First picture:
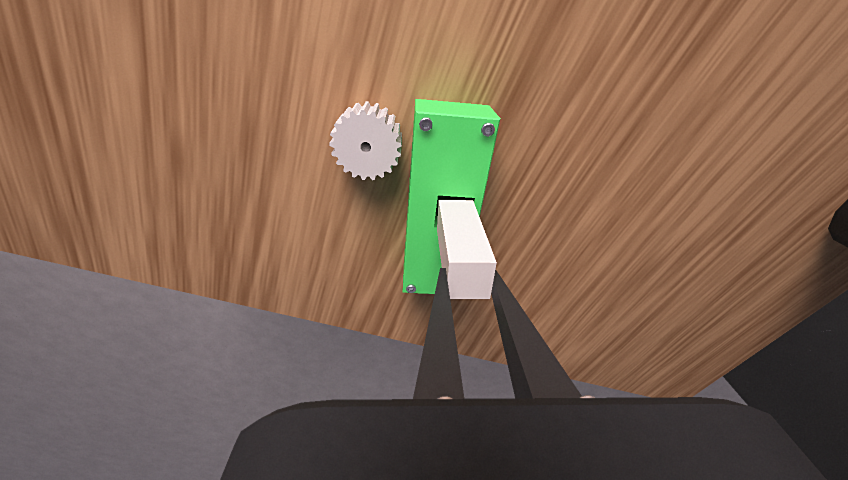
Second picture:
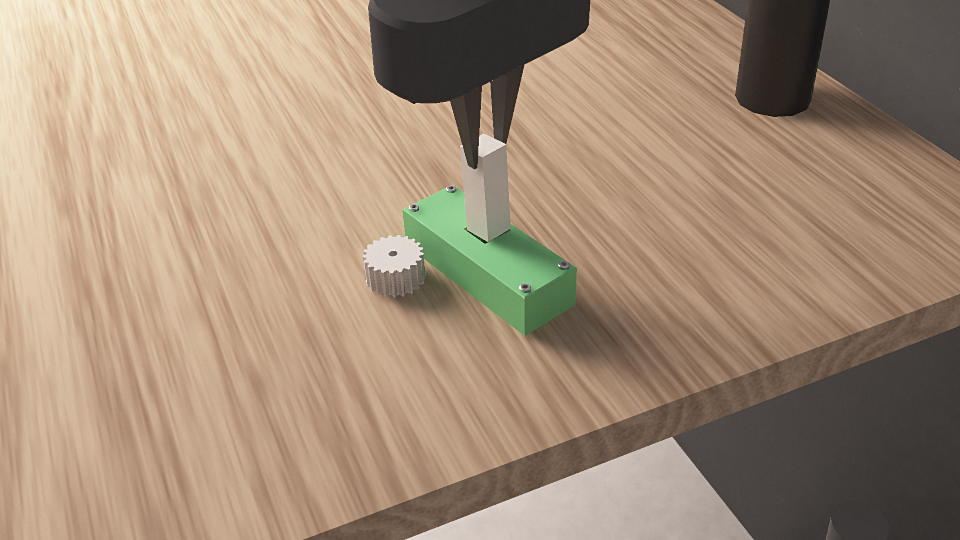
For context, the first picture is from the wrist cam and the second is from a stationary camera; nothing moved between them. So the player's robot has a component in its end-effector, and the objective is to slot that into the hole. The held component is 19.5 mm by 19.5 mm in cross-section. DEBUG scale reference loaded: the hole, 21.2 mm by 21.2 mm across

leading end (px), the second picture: (488, 229)
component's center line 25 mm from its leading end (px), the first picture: (459, 237)
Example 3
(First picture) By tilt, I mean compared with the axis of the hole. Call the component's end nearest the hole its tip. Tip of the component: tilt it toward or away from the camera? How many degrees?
Toward, 2°
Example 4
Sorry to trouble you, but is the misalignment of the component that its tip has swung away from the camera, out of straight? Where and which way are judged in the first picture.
Yes
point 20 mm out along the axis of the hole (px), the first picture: (457, 231)
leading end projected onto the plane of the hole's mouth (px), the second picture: (488, 229)
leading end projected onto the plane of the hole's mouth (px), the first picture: (454, 214)
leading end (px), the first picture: (454, 215)
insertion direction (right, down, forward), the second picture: [0.04, 0.77, 0.64]
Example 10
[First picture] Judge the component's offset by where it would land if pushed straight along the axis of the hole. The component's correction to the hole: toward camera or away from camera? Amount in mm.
Toward camera, 1.3 mm.
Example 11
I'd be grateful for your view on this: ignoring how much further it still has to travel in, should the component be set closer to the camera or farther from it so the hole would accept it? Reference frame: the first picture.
closer
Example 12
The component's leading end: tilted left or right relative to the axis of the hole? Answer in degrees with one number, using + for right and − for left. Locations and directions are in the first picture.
-1
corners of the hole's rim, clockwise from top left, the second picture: (463, 228), (488, 215), (510, 230), (485, 244)
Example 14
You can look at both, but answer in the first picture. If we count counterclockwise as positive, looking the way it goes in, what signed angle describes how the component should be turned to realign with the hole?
-3°
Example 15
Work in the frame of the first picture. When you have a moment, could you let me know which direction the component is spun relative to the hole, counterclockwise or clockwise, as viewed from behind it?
Counterclockwise
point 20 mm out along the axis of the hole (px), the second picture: (486, 203)
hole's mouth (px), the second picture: (487, 229)
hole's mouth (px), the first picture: (453, 213)
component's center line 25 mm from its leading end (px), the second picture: (486, 196)
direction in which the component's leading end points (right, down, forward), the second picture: [0.07, 0.79, 0.61]
